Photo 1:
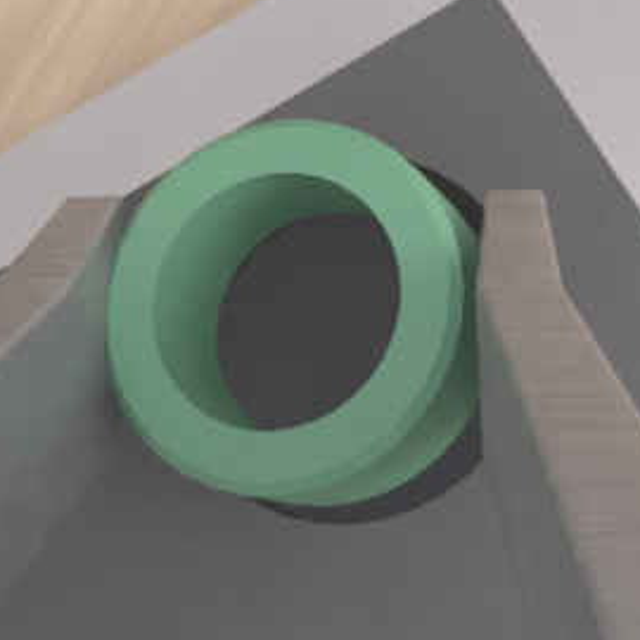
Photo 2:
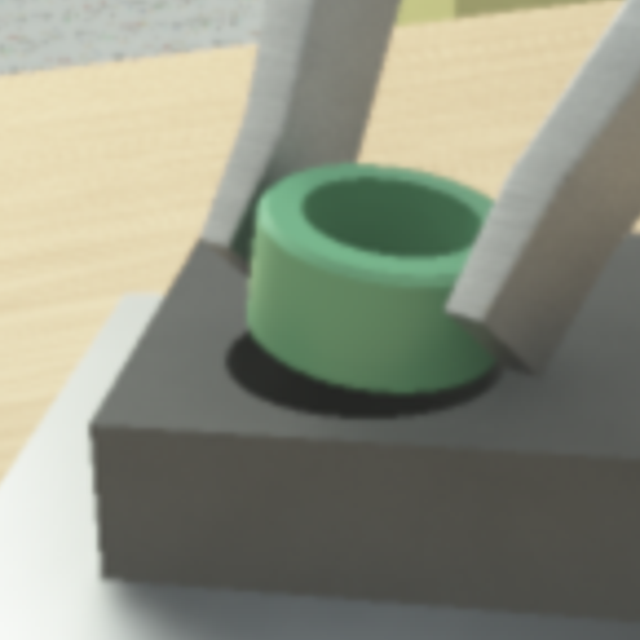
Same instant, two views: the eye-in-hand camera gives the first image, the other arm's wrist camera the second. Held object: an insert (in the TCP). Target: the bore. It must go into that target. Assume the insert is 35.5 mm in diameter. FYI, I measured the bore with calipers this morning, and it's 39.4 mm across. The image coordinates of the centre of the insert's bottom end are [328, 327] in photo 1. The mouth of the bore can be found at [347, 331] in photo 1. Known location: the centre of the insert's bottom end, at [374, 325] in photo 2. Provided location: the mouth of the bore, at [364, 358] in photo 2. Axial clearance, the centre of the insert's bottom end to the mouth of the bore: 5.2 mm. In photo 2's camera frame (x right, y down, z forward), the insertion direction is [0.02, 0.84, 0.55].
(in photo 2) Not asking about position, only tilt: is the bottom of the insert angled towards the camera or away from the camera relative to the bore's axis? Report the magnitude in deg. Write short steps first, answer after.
If it were straight, the insert would be seen about 68° from end-on
It's seen about 62° from end-on
Its rear end leans 68 - 62 = 6° towards the camera, so its bottom points away from the camera
=> Away, 6 degrees
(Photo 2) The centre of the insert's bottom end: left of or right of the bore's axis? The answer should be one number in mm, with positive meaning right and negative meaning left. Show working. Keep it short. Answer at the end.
Bottom at [374, 325], bore at [364, 358]
Gap along the axis ≈ 5.2 mm
Pushed straight in, it lands at [373, 359]
Its miss has a component of 8.7 px right
Scale that way ≈ 7.14 px/mm
Offset = 8.7 / 7.14 = 1.2 mm
=> +1.2
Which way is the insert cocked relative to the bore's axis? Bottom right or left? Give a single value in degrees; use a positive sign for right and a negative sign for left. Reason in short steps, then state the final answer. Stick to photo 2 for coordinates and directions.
Bottom at [374, 325]
10 mm back along its center line: [385, 259]
If it were straight, that would be at [376, 255]
The difference has a component of 8.9 px right
At about 7.44 px/mm, that's 8.9 / 7.44 = 1.2 mm
Its rear end leans asin(1.2 / 10) = 7° that way, so its bottom points left
=> -7
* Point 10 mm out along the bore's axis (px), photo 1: [333, 315]
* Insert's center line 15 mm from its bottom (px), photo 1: [279, 300]
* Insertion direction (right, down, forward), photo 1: [0.04, 0.32, 0.95]
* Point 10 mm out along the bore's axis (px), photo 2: [366, 290]
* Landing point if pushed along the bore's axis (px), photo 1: [335, 335]
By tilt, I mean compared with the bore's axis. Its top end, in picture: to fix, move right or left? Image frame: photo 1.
right
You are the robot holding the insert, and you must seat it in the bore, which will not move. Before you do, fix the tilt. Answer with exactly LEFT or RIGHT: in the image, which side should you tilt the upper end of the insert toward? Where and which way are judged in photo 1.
RIGHT
